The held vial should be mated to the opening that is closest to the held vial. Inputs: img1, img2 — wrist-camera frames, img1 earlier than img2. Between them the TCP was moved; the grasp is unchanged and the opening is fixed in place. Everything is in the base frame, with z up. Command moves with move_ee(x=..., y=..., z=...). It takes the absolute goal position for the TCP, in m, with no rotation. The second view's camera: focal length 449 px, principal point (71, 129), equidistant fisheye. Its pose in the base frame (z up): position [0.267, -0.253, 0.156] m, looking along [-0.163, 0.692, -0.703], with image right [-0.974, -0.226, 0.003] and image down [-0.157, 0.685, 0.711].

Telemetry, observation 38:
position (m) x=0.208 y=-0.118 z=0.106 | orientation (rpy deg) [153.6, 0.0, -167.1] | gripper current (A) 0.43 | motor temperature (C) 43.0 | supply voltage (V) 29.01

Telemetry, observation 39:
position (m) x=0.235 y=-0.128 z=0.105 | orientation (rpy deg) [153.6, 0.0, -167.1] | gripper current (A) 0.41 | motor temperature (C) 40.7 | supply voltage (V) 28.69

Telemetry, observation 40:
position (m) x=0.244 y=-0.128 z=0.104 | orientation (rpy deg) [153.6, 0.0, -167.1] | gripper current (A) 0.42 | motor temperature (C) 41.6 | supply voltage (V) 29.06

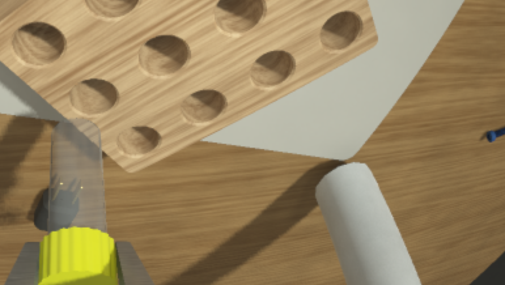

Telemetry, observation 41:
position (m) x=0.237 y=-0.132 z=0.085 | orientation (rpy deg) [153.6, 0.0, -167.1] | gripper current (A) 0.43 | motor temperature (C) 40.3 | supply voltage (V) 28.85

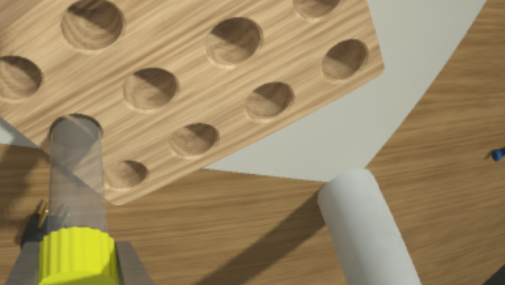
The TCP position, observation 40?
x=0.244 y=-0.128 z=0.104

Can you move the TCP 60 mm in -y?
move_ee(x=0.237, y=-0.192, z=0.085)
